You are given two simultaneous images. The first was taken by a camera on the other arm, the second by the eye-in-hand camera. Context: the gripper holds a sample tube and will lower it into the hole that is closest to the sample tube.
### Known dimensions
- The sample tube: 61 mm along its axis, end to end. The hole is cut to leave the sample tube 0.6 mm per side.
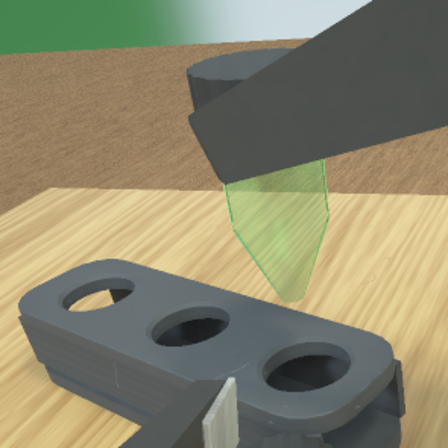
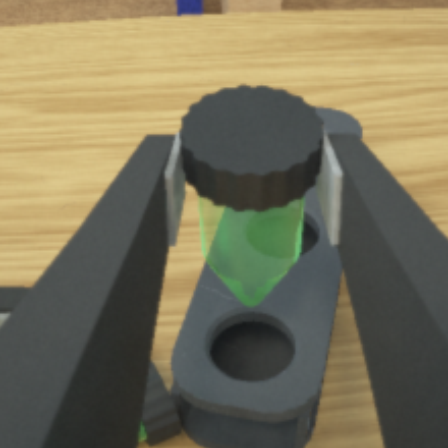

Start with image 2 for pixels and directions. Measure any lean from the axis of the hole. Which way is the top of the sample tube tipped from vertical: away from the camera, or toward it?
toward
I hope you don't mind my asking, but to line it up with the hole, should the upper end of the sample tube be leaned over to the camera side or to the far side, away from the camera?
Far side
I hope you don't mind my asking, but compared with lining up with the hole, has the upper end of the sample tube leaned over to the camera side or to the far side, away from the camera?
Camera side
